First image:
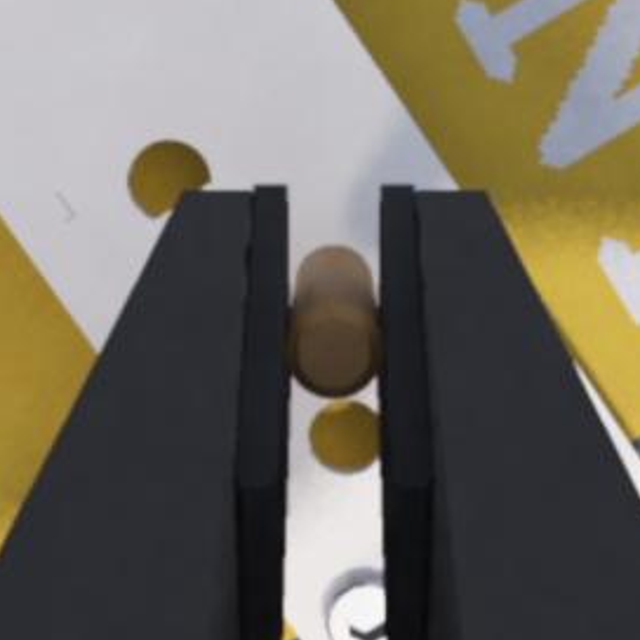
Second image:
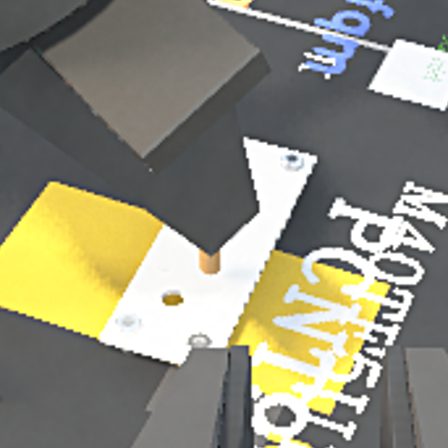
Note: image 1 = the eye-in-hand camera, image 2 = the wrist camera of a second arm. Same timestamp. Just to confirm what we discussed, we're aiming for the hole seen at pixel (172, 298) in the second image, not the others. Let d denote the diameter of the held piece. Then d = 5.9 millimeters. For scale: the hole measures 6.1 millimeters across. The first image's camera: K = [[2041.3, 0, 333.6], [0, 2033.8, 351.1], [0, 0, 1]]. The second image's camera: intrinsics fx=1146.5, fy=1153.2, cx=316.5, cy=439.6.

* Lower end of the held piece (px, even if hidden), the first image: (334, 281)
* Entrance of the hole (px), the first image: (346, 437)
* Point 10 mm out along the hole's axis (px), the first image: (347, 466)
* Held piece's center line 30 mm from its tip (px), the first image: (334, 342)
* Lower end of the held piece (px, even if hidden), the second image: (210, 268)
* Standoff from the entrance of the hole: 2 mm
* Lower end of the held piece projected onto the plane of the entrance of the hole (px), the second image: (210, 275)
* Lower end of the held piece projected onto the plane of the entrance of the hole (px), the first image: (334, 277)
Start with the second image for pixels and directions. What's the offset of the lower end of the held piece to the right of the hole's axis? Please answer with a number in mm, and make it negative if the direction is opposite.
+10
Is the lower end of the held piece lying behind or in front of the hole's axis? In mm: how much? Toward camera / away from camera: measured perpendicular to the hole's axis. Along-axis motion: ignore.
Behind, 8 mm
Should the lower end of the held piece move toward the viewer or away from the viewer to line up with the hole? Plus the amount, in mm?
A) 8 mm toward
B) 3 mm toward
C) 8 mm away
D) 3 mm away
A
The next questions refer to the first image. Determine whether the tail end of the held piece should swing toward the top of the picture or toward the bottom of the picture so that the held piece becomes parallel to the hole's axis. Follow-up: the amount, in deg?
Down, 1°
